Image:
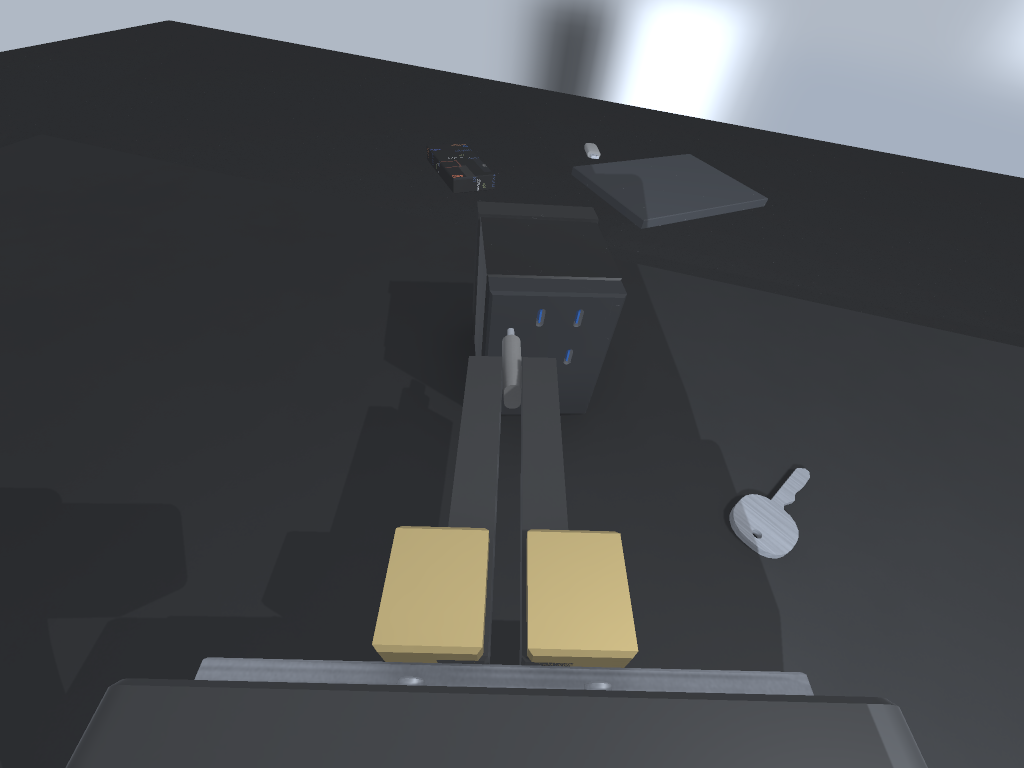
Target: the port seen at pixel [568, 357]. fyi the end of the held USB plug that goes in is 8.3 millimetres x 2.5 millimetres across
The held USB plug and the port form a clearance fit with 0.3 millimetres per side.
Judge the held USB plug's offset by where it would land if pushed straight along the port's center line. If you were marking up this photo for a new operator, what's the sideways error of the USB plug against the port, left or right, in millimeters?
Left, 20.9 mm
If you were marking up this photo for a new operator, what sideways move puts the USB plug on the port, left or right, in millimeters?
Right, 20.9 mm
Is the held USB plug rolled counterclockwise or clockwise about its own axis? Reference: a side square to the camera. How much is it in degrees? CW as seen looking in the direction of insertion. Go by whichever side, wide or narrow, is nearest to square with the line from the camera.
2° clockwise
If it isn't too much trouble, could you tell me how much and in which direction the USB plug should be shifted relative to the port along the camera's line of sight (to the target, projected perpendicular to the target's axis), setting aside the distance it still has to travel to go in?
25.1 mm away from the camera
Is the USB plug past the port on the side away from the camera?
No
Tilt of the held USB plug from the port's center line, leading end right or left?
Right
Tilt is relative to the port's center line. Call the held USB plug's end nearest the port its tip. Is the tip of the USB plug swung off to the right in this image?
Yes.
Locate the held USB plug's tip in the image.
(510, 336)
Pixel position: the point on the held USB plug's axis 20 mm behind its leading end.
(511, 372)
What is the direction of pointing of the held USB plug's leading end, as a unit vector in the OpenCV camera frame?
[-0.02, -0.71, 0.70]
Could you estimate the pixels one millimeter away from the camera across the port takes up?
1.6
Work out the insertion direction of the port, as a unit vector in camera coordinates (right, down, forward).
[-0.10, -0.74, 0.67]
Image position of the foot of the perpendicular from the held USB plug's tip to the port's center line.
(571, 368)
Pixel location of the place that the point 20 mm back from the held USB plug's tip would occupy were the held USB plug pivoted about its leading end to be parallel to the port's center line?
(516, 373)
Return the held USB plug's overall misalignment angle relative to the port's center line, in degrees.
5
